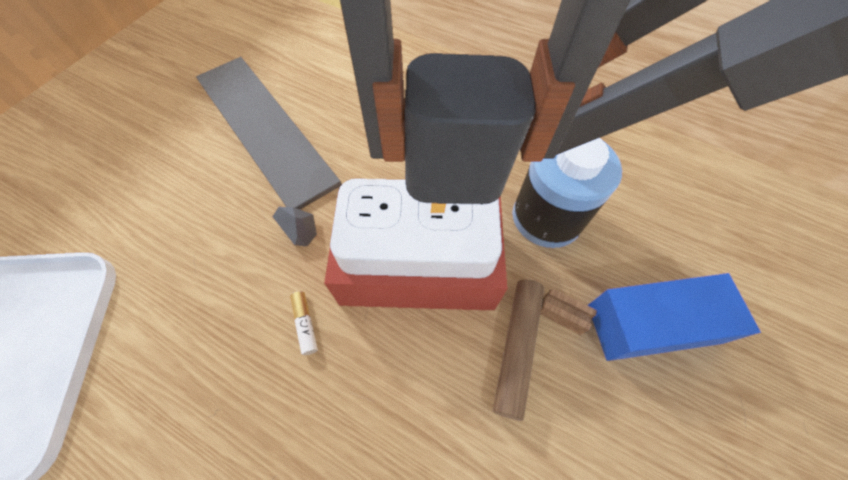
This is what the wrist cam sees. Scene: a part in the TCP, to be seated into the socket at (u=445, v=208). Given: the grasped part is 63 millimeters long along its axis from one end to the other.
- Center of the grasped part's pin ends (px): (448, 200)
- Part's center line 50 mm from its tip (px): (464, 116)
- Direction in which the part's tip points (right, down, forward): [-0.04, 0.45, 0.89]
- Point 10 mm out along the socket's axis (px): (446, 199)
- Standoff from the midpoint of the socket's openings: 57.5 mm
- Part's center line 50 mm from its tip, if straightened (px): (457, 116)
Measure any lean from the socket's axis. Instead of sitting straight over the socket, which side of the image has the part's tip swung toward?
Left
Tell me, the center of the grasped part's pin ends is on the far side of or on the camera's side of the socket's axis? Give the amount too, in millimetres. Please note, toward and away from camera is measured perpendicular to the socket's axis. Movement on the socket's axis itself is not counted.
Camera's side, 31.3 mm
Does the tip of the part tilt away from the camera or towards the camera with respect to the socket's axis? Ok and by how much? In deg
0°
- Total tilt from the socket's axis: 3°
